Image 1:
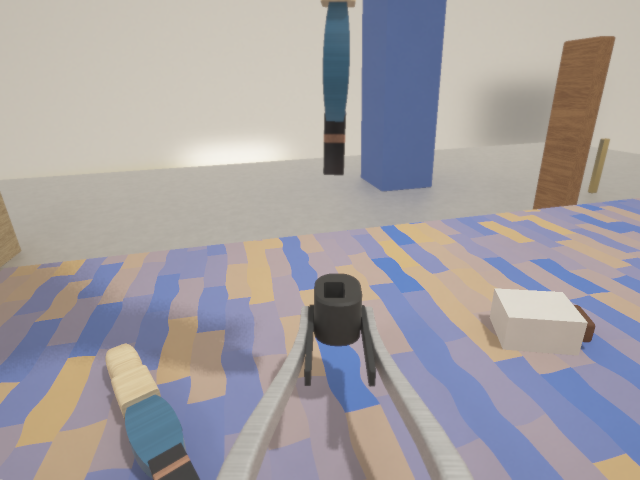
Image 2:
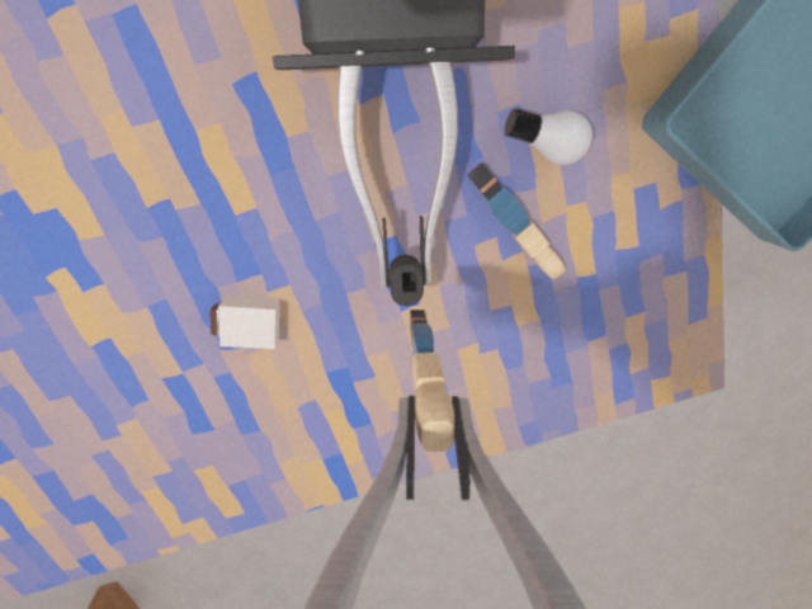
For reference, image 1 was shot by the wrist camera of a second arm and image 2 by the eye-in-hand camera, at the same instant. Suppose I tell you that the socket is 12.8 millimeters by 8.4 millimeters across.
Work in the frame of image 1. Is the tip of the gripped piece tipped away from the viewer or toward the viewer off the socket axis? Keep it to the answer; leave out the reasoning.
away
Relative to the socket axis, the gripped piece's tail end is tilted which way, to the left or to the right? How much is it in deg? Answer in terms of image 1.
right, 1 deg
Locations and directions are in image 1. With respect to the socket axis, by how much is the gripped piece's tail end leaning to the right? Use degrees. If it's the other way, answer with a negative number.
1
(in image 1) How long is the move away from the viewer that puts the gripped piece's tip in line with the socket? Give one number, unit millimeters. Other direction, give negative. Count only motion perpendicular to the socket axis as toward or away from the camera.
-2
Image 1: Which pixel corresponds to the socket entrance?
(334, 289)
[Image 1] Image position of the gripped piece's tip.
(333, 171)
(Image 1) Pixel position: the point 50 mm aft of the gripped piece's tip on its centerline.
(338, 10)
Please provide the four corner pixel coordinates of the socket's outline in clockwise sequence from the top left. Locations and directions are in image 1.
(324, 282), (344, 282), (345, 298), (323, 298)
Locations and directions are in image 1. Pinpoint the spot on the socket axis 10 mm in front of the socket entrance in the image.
(334, 267)
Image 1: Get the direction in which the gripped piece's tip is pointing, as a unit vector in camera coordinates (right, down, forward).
[-0.01, 0.91, 0.42]
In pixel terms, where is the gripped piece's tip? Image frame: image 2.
(417, 320)
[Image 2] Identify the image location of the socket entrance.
(409, 282)
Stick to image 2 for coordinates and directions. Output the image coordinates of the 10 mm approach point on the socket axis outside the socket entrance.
(410, 288)
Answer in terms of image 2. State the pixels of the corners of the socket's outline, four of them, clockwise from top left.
(401, 272), (416, 271), (416, 292), (402, 293)
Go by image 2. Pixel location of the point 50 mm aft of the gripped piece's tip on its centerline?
(425, 368)
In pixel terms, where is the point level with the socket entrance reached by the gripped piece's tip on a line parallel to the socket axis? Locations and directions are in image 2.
(411, 285)
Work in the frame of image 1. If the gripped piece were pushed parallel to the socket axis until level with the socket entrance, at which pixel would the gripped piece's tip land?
(331, 287)
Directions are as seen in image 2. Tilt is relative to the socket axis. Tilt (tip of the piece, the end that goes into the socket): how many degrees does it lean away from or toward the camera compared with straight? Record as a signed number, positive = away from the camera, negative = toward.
3°
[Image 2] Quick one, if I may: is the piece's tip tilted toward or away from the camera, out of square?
Away
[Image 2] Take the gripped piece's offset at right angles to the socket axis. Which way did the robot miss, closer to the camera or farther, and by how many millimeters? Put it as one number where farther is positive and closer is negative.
+2 mm
